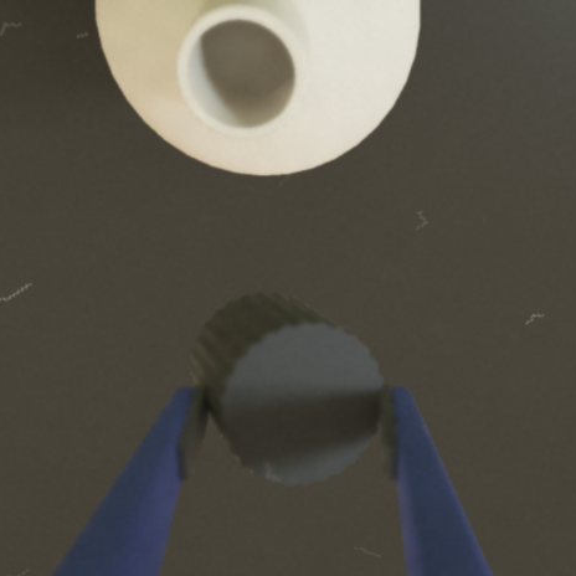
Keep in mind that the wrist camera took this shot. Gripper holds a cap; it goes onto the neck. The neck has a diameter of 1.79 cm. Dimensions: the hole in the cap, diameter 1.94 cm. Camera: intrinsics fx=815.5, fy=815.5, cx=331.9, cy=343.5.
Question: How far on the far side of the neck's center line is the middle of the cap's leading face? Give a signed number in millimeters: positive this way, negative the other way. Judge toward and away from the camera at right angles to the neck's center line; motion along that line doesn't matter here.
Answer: 42
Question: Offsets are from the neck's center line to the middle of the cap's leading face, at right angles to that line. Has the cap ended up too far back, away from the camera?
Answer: Yes
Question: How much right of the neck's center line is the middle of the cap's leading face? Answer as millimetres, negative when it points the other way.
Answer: 10
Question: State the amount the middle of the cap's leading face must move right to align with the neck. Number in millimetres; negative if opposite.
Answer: -10
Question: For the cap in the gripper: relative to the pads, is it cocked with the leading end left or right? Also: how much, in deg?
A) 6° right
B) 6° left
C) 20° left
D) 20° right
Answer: C
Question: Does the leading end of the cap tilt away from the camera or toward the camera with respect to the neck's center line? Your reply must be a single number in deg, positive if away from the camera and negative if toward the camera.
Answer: 23
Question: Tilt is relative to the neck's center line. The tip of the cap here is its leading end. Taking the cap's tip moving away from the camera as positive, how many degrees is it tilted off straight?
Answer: 23°
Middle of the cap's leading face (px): x=263, y=363
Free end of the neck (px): x=241, y=75
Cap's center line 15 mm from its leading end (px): x=290, y=391
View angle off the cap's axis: 22°
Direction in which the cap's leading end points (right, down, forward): [-0.34, -0.24, 0.91]
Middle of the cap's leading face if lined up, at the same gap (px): x=236, y=90
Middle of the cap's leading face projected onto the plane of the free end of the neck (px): x=266, y=340
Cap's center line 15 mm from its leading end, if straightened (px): x=255, y=424
